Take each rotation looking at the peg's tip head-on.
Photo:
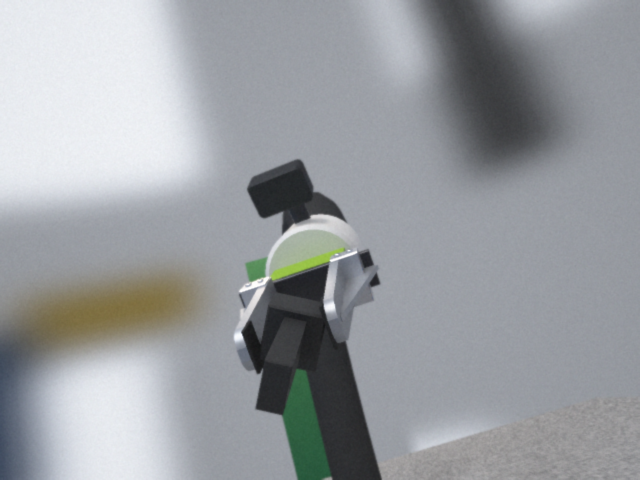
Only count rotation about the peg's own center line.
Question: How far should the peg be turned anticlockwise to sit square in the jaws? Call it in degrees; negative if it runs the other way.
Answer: 31

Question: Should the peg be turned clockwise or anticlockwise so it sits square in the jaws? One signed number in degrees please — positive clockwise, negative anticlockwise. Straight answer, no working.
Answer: -31
